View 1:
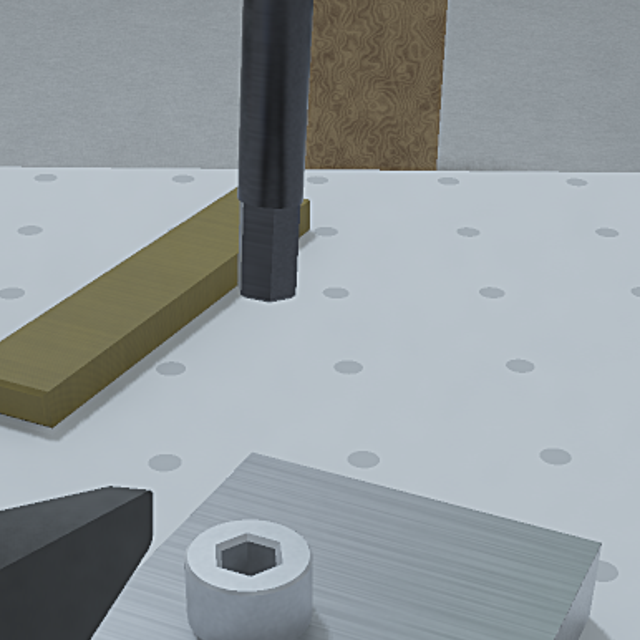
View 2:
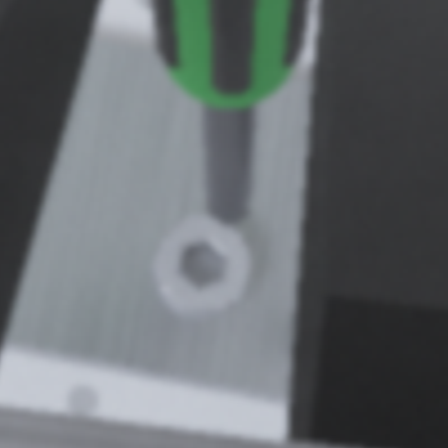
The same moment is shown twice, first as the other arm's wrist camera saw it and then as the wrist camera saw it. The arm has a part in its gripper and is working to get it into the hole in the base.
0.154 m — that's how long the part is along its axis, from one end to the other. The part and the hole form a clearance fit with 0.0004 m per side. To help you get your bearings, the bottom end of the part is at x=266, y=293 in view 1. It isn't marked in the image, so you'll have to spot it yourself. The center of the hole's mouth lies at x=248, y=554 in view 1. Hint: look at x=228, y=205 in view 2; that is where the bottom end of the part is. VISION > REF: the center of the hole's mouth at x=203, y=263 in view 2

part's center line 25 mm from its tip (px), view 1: x=276, y=43
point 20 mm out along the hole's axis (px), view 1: x=245, y=410
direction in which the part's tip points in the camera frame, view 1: [-0.09, 0.86, 0.51]
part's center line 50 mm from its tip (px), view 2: x=229, y=115
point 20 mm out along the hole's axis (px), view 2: x=215, y=242
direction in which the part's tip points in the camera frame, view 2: [0.03, 0.40, 0.92]
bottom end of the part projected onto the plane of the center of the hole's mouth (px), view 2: x=207, y=246
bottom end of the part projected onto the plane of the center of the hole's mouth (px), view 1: x=269, y=560
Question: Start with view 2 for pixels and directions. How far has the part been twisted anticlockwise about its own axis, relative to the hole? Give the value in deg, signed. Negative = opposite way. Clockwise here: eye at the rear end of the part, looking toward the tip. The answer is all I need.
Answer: +3
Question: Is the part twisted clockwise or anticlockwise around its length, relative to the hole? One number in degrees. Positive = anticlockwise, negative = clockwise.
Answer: +3
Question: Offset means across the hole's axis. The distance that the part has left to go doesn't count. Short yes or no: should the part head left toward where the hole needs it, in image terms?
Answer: Yes
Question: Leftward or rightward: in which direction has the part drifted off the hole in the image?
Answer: Rightward
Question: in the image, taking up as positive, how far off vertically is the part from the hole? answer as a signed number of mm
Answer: +2.8 mm
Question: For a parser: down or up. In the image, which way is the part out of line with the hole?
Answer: up
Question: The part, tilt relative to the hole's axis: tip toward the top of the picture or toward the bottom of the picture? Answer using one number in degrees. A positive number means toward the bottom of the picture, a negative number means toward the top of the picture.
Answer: +1
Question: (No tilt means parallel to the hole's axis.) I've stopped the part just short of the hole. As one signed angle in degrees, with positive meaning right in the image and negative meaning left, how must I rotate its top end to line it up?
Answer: 6°
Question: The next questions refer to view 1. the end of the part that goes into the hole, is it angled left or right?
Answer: left
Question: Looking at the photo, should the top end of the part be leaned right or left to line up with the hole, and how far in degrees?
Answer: Left, 3°
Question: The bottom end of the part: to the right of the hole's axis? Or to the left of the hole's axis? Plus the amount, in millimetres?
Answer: right, 2.5 mm
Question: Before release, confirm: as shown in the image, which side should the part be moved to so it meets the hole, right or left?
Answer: Left
